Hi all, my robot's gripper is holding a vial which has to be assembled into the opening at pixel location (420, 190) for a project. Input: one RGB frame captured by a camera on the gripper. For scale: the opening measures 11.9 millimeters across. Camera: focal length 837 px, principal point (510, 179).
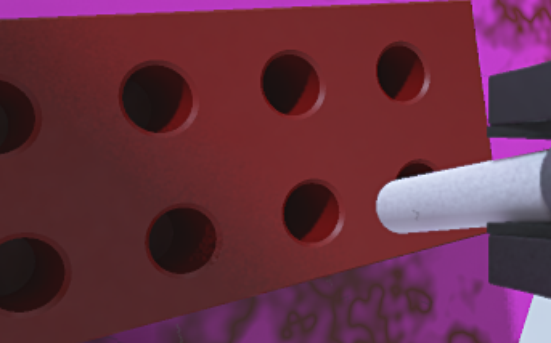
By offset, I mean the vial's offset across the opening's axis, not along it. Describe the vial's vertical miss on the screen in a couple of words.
Too far down

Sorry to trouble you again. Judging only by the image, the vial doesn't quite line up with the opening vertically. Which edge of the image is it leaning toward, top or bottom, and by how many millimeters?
Bottom, 3.1 mm

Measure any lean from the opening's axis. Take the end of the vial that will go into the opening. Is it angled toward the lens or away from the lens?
Away from the lens

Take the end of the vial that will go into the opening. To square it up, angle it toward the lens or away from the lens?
Toward the lens

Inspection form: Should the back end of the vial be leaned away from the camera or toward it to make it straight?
The back end should be leaned 7° away from the camera.

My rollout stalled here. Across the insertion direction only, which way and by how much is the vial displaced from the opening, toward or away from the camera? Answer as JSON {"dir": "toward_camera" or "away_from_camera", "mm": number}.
{"dir": "toward_camera", "mm": 28.7}

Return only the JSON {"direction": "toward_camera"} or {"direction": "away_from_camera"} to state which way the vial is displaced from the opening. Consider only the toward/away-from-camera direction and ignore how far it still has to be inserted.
{"direction": "toward_camera"}

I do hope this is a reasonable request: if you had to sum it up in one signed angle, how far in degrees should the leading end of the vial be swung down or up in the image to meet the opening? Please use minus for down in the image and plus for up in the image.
+5°

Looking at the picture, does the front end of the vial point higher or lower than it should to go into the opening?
lower
